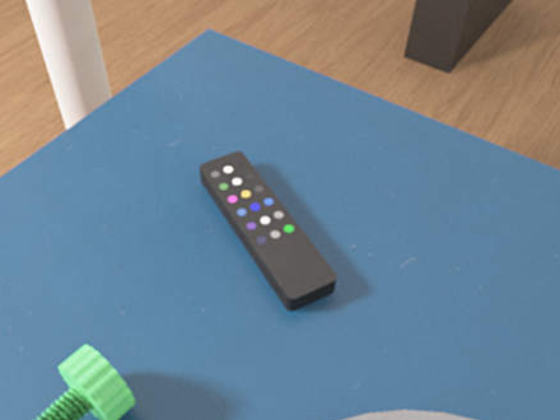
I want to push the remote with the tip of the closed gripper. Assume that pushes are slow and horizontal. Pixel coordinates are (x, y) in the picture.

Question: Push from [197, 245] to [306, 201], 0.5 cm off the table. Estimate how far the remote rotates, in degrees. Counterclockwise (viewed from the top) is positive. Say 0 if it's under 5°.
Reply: -49
